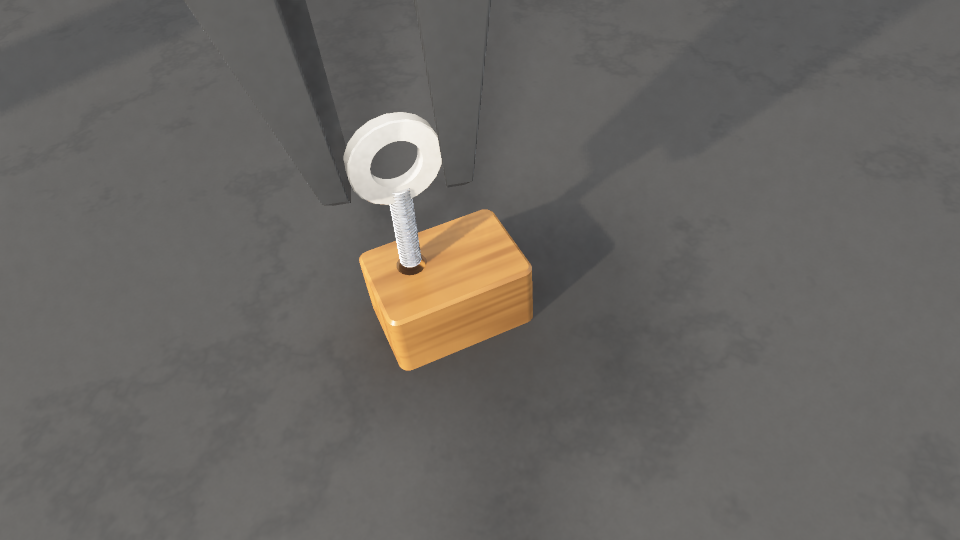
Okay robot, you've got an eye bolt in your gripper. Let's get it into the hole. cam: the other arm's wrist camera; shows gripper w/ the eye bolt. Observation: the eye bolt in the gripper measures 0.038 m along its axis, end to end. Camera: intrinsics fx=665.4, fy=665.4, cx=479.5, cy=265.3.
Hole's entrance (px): (411, 263)
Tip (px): (410, 260)
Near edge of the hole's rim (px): (413, 273)
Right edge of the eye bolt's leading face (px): (421, 258)
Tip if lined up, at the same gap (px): (410, 260)
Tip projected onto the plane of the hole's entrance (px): (411, 263)
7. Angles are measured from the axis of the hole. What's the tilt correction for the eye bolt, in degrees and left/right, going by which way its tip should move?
2° right
